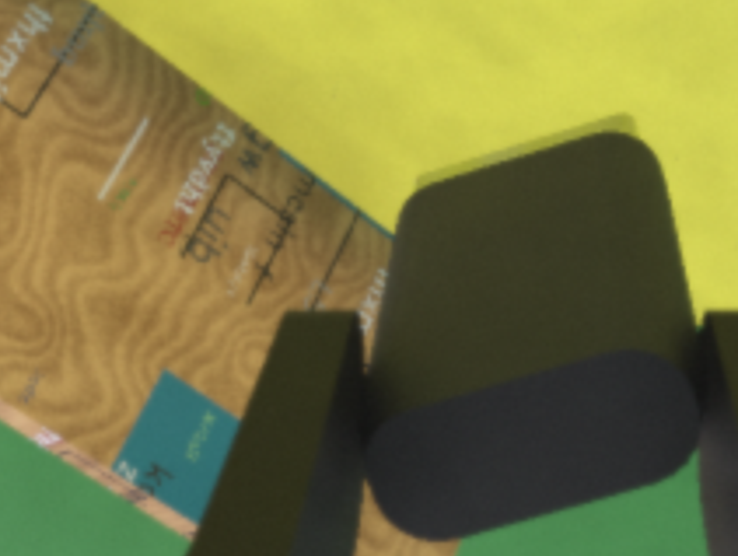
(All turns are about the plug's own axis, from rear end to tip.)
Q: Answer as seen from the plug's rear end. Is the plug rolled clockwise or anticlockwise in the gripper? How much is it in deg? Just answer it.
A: anticlockwise, 17.9 degrees
